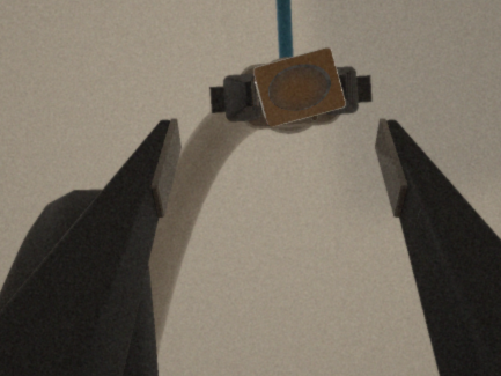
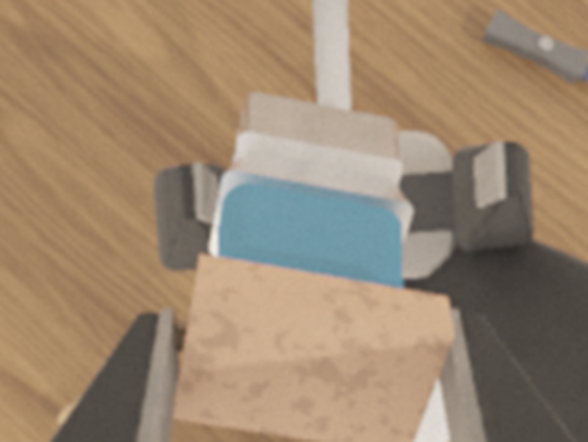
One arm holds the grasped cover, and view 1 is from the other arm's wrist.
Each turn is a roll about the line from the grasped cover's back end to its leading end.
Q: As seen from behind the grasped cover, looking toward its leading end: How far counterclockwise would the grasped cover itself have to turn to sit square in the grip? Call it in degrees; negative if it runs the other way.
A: 11

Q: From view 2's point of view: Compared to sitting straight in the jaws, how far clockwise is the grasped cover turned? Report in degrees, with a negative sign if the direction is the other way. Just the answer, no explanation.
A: 11

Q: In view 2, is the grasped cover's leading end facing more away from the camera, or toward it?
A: Away

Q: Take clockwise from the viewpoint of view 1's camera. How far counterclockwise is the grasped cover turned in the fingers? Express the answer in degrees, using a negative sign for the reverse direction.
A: 11

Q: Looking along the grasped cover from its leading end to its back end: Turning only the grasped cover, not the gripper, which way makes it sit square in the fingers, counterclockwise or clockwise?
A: Clockwise
